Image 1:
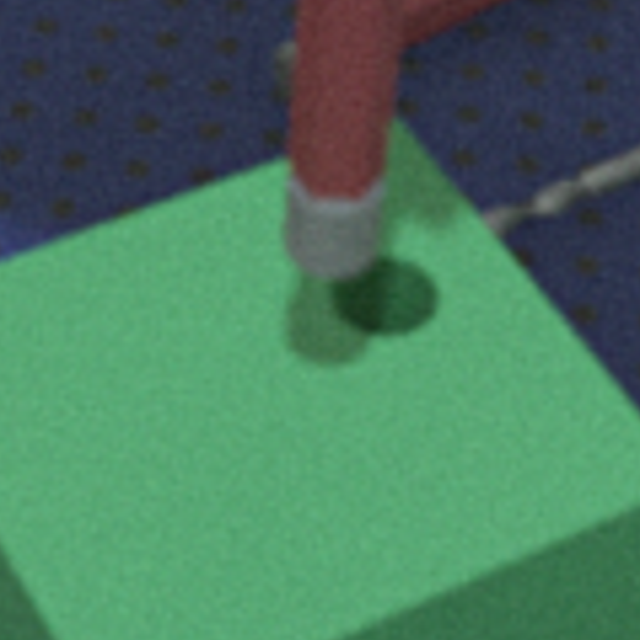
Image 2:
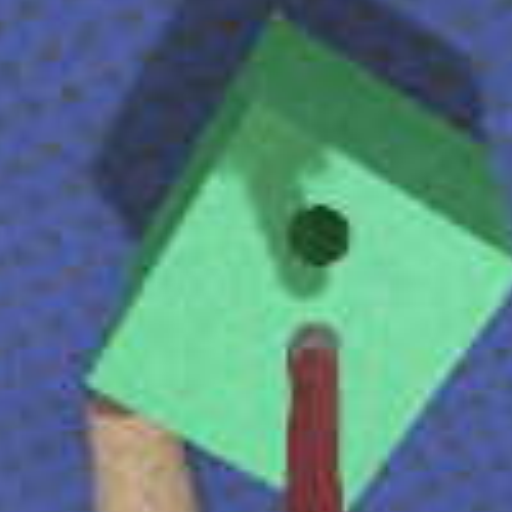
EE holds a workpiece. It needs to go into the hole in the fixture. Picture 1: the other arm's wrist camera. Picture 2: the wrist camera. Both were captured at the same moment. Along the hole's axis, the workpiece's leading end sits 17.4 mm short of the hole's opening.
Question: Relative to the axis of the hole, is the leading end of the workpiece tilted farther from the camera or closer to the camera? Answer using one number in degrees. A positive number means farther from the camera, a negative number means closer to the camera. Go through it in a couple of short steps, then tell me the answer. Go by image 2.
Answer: If it were straight, the workpiece would be seen about 24° from end-on
It's seen about 24° from end-on
Its back end leans 24 - 24 = 0°
Answer: 0
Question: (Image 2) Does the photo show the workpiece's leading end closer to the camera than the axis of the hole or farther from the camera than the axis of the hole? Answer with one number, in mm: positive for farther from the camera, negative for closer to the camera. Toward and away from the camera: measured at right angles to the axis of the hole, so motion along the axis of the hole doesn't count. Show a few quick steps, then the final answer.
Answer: Image 2: leading end at [314, 344], hole at [319, 236]
Image 1: leading end at [329, 249], hole at [384, 295]
Let g be the gap along the axis, d the offset away from image 2's camera, and s the offset to the right in image 2
s ≈ 0.0 mm
In image 2 it looks 16.9 mm out along the axis: 0.33 g + 0.94 d = 16.9
In image 1 it looks 3.7 mm out along the axis: 0.66 g - 0.67 d - 0.33 s = 3.7
Solving: g = 17.6 mm, d = 11.8 mm
Answer: 11.8
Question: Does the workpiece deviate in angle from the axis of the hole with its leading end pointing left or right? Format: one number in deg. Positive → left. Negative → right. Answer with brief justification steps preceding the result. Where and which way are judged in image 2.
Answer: Leading end at [314, 344]
50 mm back along its center line: [313, 502]
If it were straight, that would be at [306, 501]
The difference has a component of 6.5 px right
At about 7.73 px/mm, that's 6.5 / 7.73 = 0.8 mm
Its back end leans asin(0.8 / 50) = 1° that way, so its leading end points left
Answer: 1
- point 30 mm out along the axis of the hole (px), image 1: [406, 71]
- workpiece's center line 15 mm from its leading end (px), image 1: [339, 132]
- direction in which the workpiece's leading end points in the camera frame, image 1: [-0.05, 0.67, 0.74]
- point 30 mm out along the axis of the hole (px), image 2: [316, 305]
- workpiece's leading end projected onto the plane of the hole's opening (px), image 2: [316, 302]
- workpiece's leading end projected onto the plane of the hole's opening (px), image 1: [320, 373]
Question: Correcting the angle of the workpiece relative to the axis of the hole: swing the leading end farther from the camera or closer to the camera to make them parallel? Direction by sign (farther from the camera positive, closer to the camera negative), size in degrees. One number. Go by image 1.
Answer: -1
